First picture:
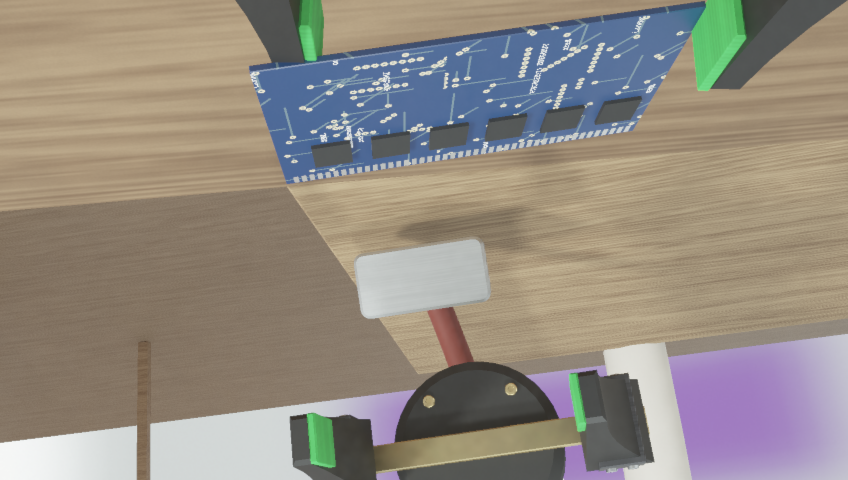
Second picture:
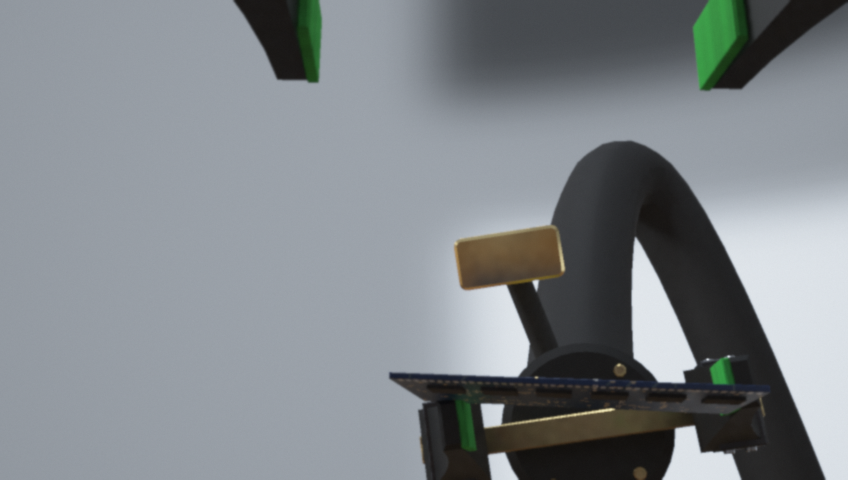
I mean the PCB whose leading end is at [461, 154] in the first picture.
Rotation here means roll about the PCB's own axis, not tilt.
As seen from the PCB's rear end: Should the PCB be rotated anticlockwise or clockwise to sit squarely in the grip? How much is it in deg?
Clockwise, 11°
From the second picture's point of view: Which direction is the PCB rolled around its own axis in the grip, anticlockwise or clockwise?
Clockwise
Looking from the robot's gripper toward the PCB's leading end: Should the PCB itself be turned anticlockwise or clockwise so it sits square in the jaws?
Clockwise
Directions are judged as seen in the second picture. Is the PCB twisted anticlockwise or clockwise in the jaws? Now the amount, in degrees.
Clockwise, 11°
